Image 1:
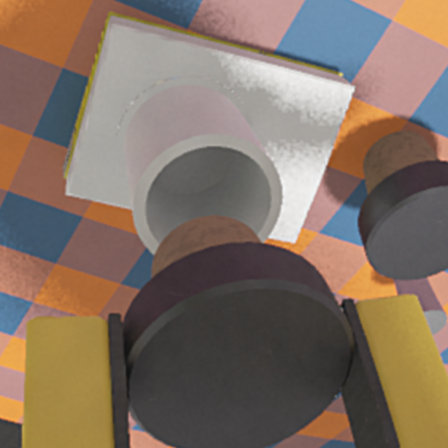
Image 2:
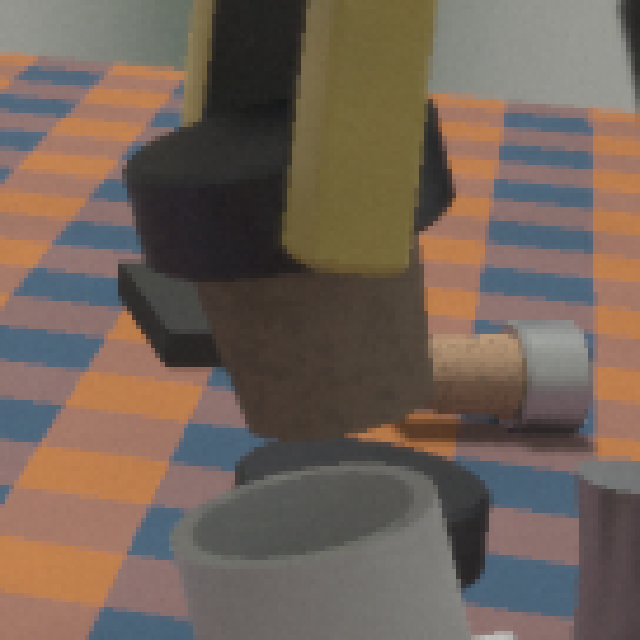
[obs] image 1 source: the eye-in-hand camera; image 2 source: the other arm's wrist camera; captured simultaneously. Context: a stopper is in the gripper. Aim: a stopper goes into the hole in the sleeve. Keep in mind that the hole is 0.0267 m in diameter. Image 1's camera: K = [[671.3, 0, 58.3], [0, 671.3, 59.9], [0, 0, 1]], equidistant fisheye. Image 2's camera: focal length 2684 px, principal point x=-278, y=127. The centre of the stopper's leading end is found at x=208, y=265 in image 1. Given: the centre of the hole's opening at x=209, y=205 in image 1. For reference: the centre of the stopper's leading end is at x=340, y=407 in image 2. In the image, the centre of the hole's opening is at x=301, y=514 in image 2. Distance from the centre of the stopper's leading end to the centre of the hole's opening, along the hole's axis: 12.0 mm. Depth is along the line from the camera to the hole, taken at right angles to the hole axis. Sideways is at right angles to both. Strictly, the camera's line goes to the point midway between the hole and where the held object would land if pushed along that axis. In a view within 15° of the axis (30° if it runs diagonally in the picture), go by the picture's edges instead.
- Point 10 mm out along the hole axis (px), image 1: x=217, y=228
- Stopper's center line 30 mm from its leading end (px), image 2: x=283, y=165
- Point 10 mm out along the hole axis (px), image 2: x=283, y=435
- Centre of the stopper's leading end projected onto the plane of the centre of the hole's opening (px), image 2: x=362, y=501
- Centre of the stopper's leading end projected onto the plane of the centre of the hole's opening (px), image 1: x=199, y=235
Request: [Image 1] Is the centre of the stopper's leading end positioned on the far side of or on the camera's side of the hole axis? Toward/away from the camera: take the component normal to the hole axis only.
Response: Far side
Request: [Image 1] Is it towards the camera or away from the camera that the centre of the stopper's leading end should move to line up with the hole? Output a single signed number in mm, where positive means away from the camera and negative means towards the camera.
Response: -6.0
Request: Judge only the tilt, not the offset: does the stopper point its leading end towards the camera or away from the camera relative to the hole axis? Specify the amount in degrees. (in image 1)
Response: 0°
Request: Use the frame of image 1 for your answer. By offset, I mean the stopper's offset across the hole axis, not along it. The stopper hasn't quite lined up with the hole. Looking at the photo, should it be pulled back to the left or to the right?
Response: It should be pulled back to the right.
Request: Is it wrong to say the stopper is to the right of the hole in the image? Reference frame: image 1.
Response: Yes
